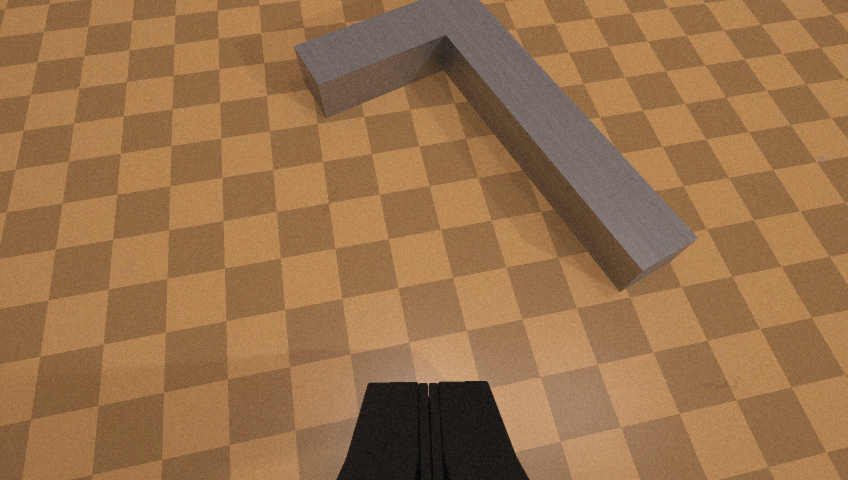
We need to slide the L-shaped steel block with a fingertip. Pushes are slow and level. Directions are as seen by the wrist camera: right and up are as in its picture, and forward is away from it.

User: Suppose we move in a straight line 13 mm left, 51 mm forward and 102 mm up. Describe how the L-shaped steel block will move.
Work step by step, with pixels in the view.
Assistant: The push goes from (428, 400) to (384, 7).
In the view, it goes mostly up.
The center of mass is at (485, 101). Projected to the push's height, it's at (484, 106).
The push's line passes left of the center of mass.
Pushing up, left of the center of mass, turns it clockwise.
Answer: It slides, and turns clockwise by about 30° (seen from above).
